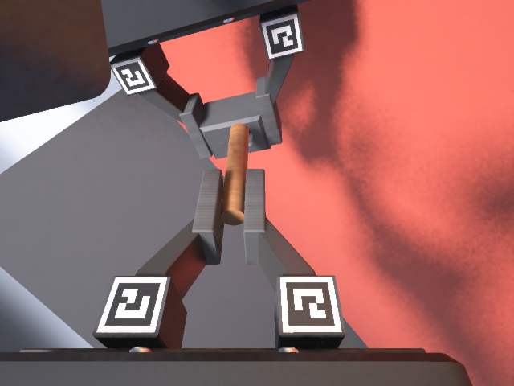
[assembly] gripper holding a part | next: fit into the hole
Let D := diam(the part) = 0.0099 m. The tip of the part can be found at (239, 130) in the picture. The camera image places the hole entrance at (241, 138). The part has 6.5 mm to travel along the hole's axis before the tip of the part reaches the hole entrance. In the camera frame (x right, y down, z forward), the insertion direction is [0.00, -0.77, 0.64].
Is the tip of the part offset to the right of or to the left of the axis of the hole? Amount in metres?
Left, 0.001 m
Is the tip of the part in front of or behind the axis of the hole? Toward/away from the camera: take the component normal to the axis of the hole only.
In front
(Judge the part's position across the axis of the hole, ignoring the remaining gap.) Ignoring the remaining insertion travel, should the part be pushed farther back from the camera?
Yes.
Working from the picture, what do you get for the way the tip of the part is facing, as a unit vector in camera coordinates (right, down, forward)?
[0.00, -0.72, 0.69]
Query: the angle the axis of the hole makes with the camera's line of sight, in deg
41 degrees
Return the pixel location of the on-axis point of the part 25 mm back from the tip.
(237, 162)
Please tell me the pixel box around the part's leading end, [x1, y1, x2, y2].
[230, 122, 249, 138]
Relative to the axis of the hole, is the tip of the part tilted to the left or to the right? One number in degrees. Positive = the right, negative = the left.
+1
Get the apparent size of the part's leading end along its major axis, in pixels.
19 px
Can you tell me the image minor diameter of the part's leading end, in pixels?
16 px
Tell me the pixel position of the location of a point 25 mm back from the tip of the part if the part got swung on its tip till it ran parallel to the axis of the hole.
(237, 165)
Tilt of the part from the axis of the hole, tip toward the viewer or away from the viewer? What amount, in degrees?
Away, 4 degrees
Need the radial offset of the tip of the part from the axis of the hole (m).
0.011 m
